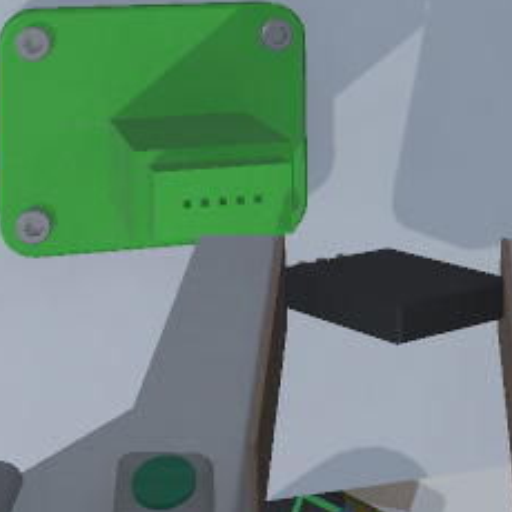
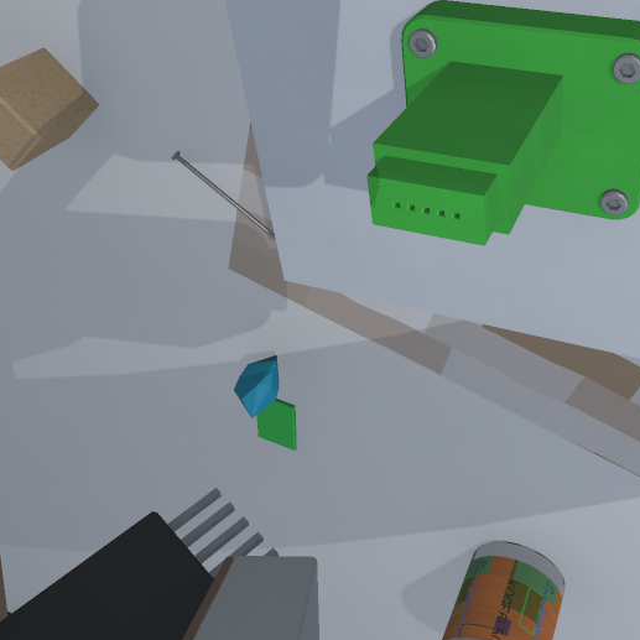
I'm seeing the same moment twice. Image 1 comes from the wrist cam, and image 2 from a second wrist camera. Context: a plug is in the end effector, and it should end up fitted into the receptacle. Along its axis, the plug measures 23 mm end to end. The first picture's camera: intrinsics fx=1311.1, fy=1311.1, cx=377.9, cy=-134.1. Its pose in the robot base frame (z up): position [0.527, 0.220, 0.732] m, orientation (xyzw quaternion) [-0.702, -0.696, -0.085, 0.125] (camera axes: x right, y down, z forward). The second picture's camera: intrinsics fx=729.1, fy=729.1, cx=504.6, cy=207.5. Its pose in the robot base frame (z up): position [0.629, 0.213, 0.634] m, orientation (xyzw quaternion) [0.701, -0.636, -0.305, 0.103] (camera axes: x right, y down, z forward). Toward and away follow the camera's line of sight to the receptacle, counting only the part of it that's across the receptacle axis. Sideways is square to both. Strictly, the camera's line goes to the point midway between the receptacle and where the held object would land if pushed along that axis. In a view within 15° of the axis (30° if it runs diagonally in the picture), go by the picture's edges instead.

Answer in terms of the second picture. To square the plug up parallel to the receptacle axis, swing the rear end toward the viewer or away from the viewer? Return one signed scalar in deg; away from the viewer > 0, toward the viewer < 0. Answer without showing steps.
-13
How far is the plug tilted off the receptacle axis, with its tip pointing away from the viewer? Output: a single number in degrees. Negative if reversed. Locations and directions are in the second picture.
-13
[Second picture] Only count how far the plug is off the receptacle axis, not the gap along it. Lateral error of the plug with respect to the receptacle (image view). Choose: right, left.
Right
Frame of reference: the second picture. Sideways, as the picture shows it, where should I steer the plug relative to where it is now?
Further left
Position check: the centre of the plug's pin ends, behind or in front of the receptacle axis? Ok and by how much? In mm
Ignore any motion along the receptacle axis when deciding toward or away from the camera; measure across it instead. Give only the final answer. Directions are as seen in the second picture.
behind, 2 mm
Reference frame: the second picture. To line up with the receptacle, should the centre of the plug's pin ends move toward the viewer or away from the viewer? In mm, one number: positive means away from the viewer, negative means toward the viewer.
-2
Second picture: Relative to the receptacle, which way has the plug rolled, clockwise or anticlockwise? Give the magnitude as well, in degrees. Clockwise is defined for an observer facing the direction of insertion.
clockwise, 1°
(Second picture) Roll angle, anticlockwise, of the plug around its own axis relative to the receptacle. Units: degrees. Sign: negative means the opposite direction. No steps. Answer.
-1
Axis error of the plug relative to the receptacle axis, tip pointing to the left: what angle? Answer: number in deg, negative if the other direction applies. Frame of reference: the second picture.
-20
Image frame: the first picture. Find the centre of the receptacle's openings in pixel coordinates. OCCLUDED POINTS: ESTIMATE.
(224, 201)
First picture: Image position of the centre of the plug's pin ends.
(299, 265)
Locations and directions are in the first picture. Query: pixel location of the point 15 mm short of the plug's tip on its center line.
(395, 292)
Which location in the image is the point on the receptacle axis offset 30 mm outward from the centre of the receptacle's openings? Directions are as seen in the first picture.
(269, 248)
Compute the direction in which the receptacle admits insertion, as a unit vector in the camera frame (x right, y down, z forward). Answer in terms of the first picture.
[-0.29, 0.06, 0.95]
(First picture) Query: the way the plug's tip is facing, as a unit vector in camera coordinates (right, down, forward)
[-0.64, 0.06, 0.76]
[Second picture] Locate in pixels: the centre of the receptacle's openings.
(425, 210)
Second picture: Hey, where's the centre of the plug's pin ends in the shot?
(246, 520)
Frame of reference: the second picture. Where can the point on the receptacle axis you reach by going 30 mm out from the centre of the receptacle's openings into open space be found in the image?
(334, 338)
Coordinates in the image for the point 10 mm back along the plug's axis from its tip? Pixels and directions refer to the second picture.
(154, 595)
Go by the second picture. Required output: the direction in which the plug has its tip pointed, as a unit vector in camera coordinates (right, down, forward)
[0.65, -0.43, 0.63]
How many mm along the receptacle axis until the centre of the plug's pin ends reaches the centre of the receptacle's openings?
53 mm
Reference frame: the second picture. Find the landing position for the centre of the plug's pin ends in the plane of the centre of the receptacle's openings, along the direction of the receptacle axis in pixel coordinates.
(438, 231)
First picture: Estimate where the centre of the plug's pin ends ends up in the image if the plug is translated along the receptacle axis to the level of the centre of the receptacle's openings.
(210, 176)
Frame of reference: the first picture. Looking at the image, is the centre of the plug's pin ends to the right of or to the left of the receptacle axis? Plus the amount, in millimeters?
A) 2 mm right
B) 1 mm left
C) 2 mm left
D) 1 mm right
C
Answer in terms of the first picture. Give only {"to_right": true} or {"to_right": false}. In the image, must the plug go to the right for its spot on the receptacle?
{"to_right": true}
